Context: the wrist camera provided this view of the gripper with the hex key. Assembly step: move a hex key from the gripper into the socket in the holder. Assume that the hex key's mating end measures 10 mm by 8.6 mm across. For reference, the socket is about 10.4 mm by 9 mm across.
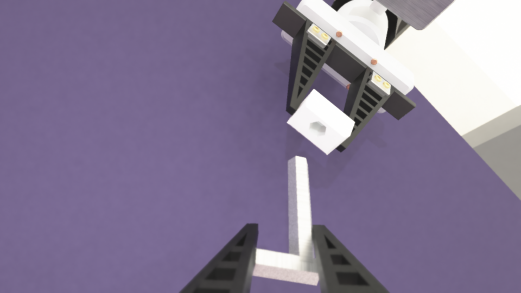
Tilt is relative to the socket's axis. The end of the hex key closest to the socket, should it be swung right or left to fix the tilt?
It should be swung right.
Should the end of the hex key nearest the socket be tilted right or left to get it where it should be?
right
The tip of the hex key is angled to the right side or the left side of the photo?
It is angled to the left side.
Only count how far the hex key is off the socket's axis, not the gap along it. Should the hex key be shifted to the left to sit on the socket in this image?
No
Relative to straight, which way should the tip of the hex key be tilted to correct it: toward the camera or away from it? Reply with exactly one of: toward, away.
away
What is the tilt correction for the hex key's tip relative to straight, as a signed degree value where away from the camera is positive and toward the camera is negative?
+2°
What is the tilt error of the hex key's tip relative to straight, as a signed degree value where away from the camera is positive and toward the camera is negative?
-2°
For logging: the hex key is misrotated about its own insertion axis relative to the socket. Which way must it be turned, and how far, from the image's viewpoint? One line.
clockwise 16 degrees
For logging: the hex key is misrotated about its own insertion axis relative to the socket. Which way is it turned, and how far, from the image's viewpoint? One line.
counterclockwise 16 degrees
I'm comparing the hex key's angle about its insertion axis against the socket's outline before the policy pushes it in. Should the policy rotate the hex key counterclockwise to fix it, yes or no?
No.
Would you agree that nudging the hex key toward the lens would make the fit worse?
No
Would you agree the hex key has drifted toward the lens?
No
